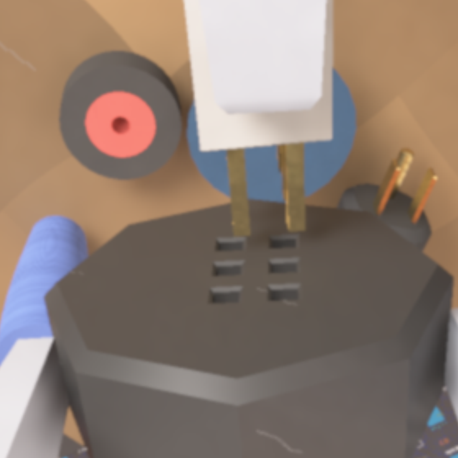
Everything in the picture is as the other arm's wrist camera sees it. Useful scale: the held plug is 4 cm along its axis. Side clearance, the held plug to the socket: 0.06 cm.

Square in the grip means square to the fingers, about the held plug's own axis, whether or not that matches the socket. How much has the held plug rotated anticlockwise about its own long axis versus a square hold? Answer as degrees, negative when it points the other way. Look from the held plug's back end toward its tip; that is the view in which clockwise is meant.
5
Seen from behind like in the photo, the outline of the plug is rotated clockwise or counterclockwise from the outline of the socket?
counterclockwise
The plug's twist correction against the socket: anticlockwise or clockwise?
The twist correction is clockwise.
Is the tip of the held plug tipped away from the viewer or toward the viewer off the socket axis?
Away
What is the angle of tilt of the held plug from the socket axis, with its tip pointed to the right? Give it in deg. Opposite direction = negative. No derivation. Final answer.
0
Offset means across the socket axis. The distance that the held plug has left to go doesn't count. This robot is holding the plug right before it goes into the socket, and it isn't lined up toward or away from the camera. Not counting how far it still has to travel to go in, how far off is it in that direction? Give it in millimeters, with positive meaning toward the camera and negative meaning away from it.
-14 mm
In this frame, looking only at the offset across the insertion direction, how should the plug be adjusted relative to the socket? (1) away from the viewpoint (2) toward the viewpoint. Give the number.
2
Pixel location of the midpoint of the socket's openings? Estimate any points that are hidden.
(256, 266)
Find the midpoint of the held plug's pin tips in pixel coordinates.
(264, 198)
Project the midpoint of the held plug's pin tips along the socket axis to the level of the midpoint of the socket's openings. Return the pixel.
(266, 225)
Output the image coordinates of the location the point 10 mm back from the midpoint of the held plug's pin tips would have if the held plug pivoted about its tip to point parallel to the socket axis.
(261, 132)
